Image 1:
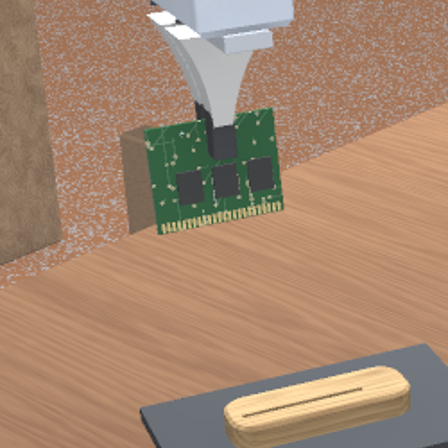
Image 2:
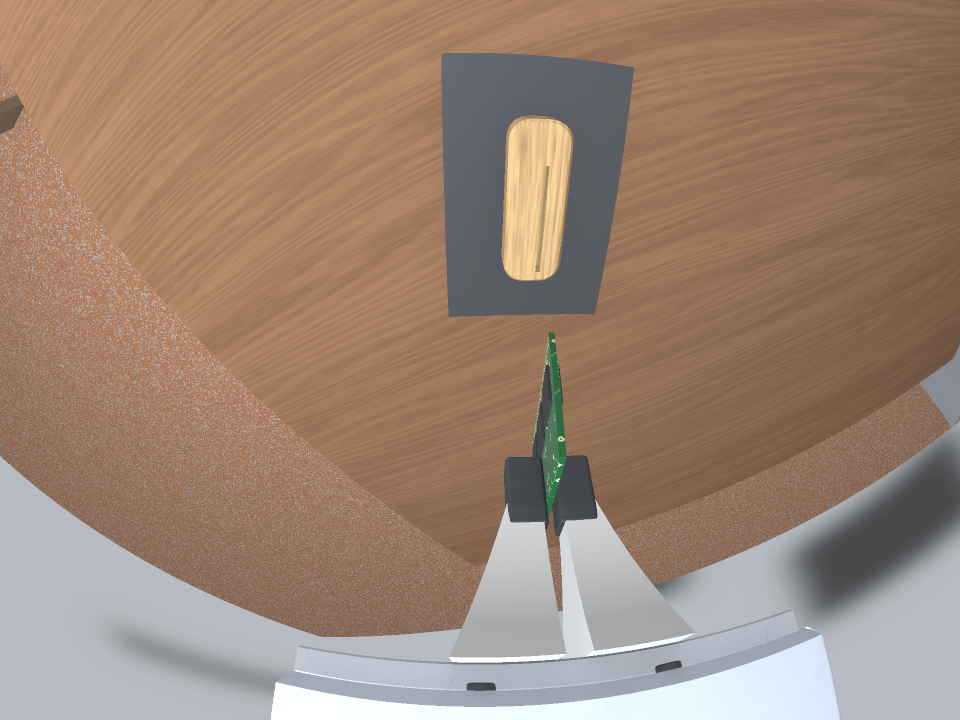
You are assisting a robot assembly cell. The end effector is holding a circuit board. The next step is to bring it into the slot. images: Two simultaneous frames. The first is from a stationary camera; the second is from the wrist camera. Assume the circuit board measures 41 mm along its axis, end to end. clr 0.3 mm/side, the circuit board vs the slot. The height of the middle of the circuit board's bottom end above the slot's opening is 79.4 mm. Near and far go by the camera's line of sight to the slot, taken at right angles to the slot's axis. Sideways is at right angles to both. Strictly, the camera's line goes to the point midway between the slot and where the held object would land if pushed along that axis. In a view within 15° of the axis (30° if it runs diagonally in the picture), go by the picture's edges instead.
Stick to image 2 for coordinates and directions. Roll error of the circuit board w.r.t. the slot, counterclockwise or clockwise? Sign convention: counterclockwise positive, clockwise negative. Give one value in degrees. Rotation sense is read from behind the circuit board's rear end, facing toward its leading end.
+1

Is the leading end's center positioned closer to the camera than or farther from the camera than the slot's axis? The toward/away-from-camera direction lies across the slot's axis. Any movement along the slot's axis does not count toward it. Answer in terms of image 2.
farther

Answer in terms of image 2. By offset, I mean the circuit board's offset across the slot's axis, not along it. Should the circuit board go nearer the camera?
Yes

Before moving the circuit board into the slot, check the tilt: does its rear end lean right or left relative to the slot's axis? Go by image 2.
left

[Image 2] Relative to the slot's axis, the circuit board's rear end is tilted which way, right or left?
left
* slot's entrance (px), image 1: [303, 402]
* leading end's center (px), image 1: [221, 222]
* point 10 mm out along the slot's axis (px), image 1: [301, 380]
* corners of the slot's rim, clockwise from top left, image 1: [241, 415], [361, 387], [363, 389], [243, 417]
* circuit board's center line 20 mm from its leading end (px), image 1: [215, 172]
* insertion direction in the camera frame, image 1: [0.02, 0.91, 0.41]
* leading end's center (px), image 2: [542, 395]
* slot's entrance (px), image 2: [542, 221]
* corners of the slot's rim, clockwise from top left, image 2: [544, 165], [549, 166], [539, 272], [535, 272]
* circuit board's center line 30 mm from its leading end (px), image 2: [545, 477]
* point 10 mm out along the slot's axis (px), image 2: [546, 230]
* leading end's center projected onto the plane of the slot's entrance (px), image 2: [510, 269]
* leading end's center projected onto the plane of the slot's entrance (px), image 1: [236, 401]

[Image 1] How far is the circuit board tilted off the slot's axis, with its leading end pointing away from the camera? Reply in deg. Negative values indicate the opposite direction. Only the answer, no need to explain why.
-7

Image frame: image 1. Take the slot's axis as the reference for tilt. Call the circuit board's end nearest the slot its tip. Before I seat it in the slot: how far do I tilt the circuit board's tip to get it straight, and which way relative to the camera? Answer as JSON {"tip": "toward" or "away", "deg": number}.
{"tip": "away", "deg": 7}

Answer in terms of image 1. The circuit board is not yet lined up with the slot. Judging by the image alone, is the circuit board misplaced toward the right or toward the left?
Toward the left
